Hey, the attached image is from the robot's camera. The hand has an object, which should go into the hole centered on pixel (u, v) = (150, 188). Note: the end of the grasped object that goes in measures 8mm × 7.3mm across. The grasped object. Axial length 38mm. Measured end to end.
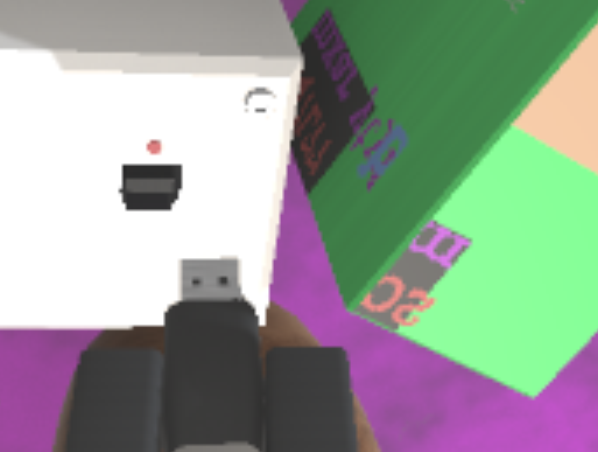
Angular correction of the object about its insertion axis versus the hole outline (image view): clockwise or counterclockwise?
clockwise

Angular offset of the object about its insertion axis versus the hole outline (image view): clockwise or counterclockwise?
counterclockwise

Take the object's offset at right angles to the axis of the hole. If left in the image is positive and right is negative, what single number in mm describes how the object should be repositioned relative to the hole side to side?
+6 mm

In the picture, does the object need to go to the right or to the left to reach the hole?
It needs to go to the left.

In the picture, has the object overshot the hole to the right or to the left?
It has overshot to the right.

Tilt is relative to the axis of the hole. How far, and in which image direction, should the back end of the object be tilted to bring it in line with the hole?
6° to the right

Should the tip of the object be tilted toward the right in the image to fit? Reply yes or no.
no

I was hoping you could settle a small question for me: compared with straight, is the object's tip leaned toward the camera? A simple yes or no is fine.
No

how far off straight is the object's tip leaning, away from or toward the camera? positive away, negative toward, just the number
+4°

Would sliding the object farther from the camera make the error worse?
Yes

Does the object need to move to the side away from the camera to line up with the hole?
No
